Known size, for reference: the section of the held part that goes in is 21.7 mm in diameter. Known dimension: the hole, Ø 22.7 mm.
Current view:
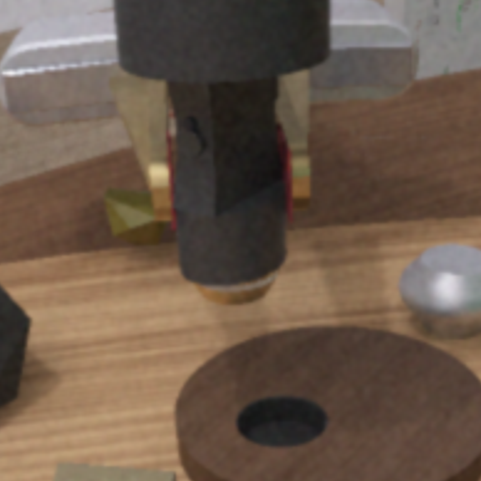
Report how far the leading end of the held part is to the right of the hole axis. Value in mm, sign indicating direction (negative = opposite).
-10.2

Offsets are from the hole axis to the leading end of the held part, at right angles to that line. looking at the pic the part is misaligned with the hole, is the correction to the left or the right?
to the right

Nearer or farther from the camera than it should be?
farther

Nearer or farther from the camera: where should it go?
nearer
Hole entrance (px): (282, 420)
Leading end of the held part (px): (234, 289)
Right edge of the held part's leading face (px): (268, 287)
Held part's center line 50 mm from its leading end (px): (225, 89)
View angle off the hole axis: 56°
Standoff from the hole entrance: 34.5 mm
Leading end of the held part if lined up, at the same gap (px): (278, 299)
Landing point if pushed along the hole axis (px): (241, 408)
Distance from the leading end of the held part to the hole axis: 12.2 mm
